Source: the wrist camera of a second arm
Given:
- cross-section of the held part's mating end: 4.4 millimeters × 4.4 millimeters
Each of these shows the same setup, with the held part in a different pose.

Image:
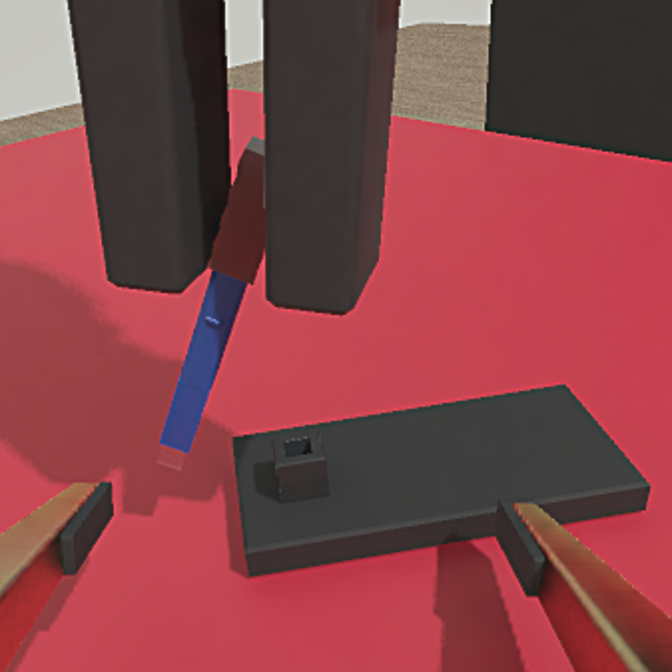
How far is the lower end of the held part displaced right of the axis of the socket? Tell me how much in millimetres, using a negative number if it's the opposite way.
-23.3
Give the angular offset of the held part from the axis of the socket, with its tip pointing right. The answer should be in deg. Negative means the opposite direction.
-26
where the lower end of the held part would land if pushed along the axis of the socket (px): (172, 467)

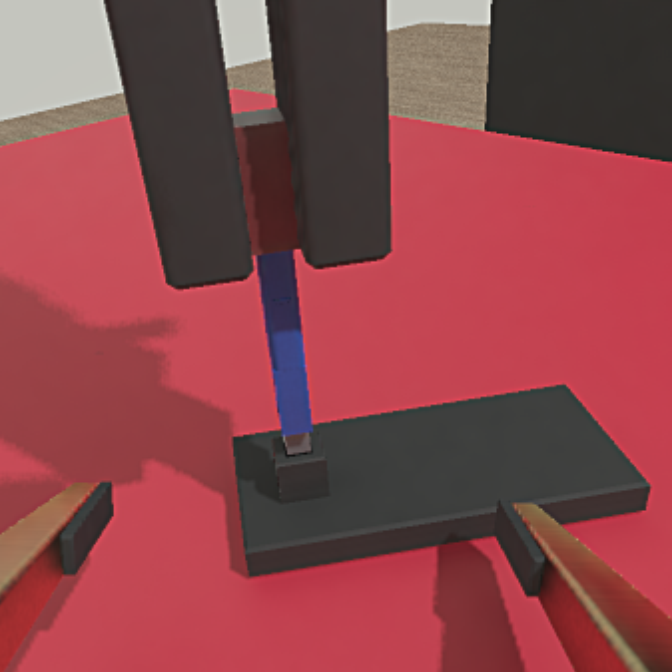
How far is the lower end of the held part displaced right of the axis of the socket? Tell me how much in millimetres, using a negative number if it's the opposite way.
0.0
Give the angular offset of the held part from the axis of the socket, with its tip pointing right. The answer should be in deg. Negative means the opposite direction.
0
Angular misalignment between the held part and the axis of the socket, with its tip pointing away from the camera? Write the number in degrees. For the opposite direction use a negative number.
0
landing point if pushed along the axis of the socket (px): (297, 447)

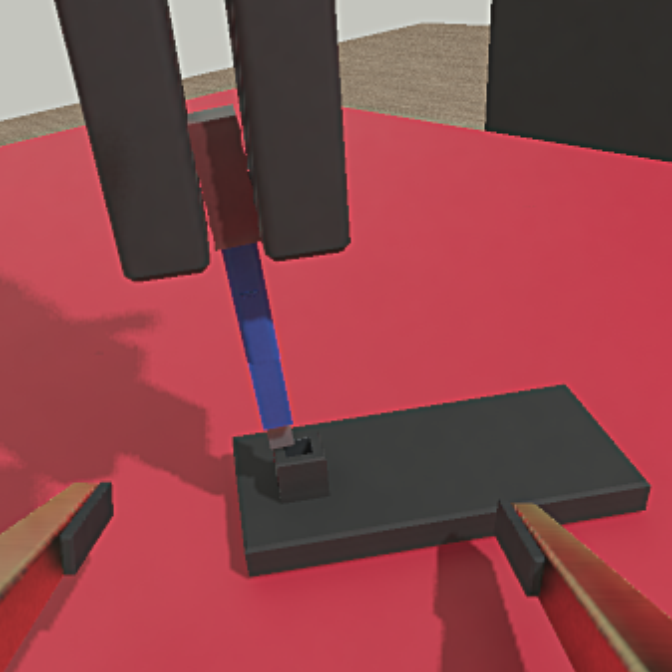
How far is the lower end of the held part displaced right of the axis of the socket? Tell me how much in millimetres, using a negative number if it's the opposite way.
-2.9
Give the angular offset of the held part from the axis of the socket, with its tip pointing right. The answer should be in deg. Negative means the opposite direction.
4
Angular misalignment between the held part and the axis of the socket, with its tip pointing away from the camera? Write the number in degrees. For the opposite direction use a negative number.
-2
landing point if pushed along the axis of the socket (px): (281, 444)

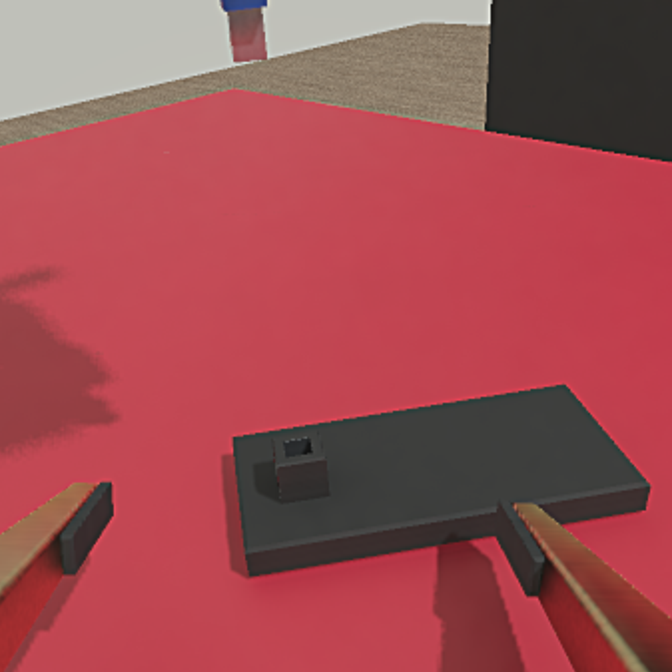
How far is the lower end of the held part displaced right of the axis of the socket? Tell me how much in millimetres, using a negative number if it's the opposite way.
0.0
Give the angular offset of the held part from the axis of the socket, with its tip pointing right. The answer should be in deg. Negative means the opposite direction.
0
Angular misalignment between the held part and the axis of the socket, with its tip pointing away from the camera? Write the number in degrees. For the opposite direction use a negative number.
0
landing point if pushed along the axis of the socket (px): (297, 446)

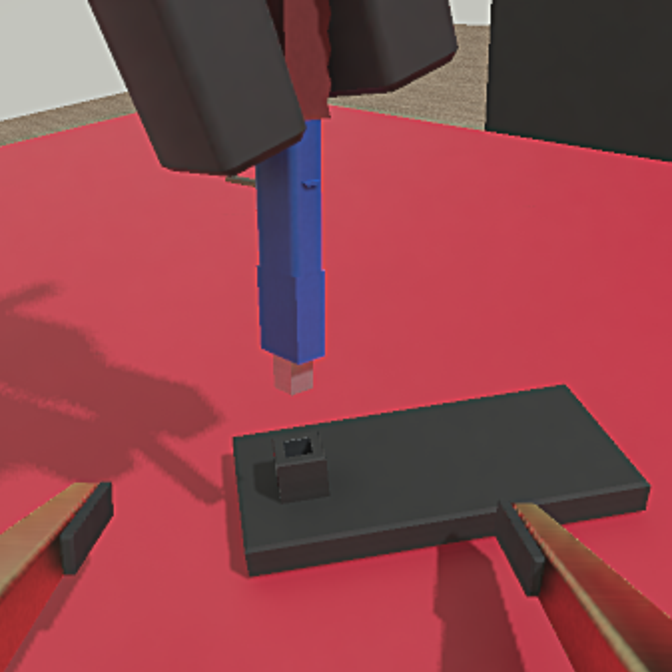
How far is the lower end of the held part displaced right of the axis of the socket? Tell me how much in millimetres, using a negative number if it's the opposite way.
0.5
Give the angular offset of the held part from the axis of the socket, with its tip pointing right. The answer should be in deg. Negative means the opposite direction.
-5
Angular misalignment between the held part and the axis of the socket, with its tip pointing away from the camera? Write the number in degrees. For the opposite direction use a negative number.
-7
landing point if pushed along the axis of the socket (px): (304, 479)
